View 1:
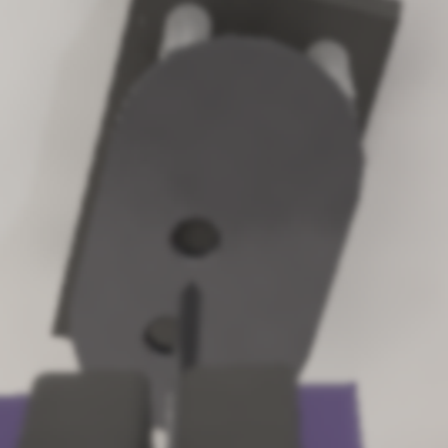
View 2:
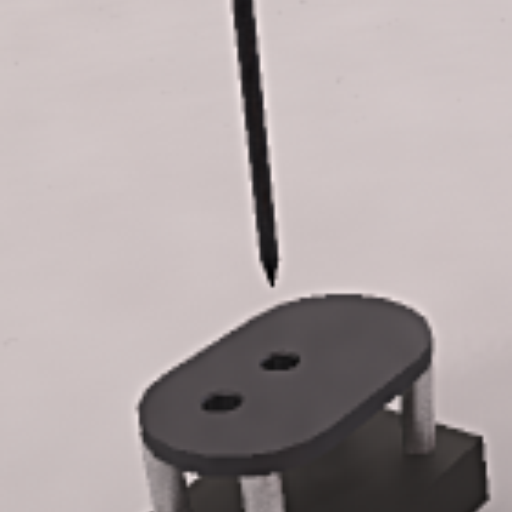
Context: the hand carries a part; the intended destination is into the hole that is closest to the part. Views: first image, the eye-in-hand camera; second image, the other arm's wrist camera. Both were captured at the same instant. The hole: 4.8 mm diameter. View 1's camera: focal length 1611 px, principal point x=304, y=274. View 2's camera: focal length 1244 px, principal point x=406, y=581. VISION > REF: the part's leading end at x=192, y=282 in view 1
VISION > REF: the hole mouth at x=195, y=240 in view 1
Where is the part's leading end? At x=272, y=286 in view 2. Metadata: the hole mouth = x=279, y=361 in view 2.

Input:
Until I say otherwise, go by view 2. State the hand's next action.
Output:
It's lined up and straight, so push it straight in.
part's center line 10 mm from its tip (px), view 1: x=188, y=324
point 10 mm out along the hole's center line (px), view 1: x=191, y=278
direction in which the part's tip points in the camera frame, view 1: [-0.03, -0.41, 0.91]
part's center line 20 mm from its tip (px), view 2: x=256, y=131
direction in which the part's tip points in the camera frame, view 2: [0.03, 0.78, 0.62]
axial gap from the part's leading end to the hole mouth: 11.0 mm
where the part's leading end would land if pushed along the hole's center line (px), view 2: x=280, y=361
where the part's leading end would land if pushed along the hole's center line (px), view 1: x=196, y=240
